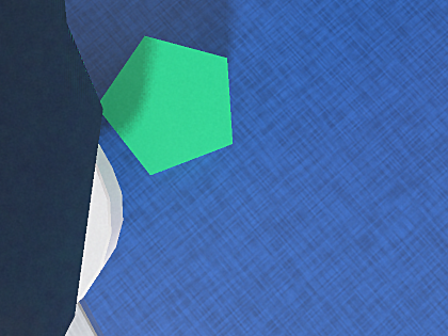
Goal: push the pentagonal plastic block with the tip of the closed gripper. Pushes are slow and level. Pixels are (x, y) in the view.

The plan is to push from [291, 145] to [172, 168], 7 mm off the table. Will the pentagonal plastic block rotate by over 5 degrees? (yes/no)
yes

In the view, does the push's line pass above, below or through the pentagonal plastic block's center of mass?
Below it

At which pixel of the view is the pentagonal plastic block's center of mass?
[170, 111]

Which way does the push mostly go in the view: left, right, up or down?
left
